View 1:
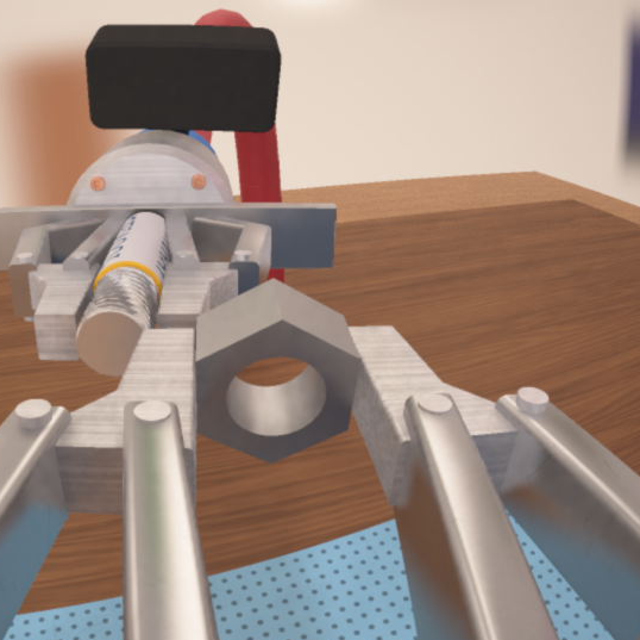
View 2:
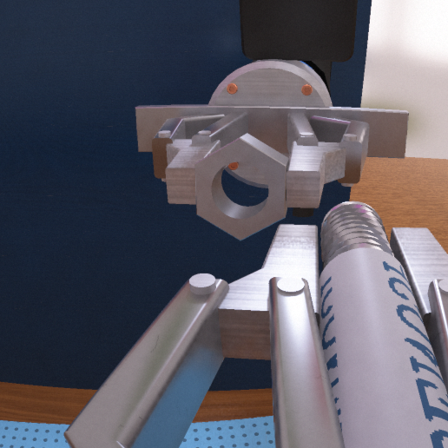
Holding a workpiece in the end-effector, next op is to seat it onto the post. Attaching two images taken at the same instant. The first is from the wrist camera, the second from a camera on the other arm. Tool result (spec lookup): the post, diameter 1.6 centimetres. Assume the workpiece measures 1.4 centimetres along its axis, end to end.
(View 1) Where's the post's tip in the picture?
[112, 344]

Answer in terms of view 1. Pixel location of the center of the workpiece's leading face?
[268, 350]

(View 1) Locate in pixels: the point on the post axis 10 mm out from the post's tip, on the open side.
[104, 368]

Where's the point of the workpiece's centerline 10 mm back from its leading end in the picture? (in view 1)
[274, 384]

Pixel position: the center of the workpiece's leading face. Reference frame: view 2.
[239, 190]

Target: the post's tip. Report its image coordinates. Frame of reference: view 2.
[351, 228]

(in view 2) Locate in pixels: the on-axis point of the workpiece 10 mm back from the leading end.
[245, 183]

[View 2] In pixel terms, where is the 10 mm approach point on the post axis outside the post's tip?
[348, 213]

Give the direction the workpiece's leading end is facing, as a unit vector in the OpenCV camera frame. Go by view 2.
[0.01, 0.25, -0.97]

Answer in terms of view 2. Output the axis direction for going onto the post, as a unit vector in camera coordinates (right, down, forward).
[0.01, 0.37, -0.93]

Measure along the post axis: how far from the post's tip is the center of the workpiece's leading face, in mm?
12.4 mm

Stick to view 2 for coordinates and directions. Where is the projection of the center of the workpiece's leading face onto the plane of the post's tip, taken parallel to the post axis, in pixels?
[231, 207]

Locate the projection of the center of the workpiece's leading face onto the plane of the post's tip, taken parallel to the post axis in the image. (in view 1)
[262, 322]

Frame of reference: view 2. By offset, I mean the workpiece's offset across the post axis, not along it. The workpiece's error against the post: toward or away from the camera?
Toward

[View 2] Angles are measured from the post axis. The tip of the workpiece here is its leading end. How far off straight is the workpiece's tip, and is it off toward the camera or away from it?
7.3°, toward the camera

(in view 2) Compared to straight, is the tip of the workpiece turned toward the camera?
Yes

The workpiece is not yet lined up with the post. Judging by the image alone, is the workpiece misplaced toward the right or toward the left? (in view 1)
Toward the right

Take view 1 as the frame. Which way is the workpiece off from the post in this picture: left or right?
right
